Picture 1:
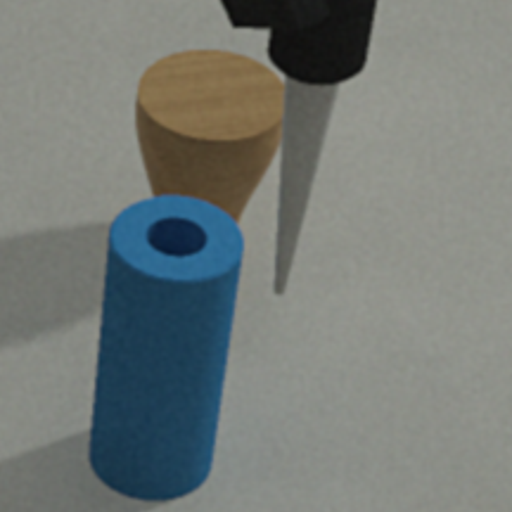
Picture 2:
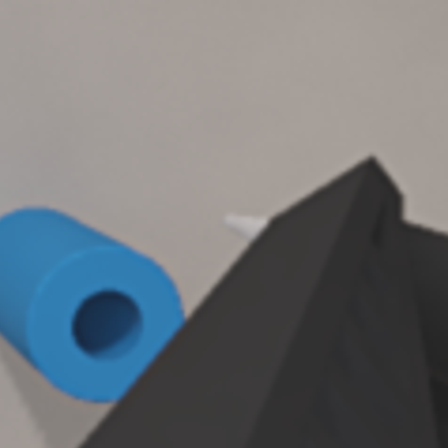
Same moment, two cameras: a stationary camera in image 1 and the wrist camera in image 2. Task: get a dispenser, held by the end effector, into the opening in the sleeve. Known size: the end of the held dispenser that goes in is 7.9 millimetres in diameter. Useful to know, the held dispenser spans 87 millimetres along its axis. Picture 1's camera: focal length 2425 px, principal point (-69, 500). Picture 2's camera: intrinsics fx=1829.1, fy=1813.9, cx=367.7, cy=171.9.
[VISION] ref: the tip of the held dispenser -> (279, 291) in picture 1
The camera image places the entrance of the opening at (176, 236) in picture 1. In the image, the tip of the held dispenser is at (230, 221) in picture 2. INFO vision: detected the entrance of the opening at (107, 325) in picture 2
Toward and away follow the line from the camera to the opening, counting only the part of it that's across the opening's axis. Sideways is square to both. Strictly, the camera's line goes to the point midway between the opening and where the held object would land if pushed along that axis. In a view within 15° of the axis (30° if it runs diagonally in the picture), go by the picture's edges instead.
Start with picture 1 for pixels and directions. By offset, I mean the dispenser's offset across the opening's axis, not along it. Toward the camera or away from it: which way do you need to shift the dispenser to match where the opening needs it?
Away

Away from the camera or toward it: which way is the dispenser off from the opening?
toward
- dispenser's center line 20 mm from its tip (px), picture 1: (296, 181)
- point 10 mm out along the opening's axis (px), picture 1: (183, 183)
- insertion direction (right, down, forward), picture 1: [-0.02, 0.69, 0.72]
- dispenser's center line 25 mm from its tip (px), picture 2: (297, 247)
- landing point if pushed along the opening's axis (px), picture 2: (224, 219)
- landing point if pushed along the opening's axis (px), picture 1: (277, 304)

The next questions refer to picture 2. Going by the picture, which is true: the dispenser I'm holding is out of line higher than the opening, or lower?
higher

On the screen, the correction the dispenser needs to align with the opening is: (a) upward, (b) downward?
(b) downward
